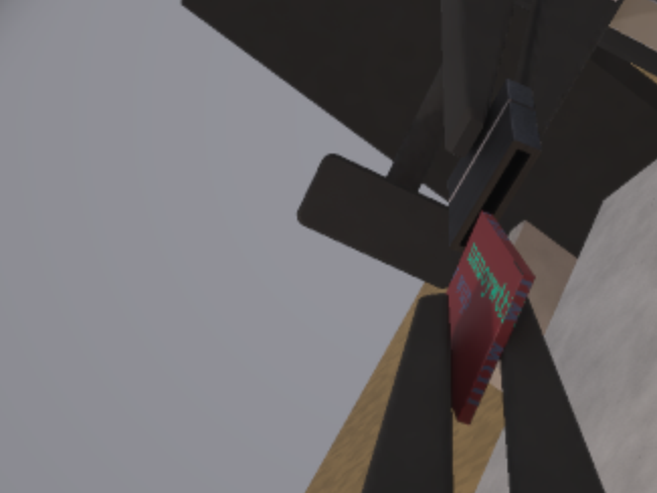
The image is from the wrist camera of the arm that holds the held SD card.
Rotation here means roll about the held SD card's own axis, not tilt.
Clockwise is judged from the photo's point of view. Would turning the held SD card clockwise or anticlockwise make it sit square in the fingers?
anticlockwise

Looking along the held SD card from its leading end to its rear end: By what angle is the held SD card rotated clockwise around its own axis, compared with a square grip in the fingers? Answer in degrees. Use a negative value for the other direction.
-25.9

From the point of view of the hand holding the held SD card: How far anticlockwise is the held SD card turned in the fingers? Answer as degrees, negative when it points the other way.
-25.9
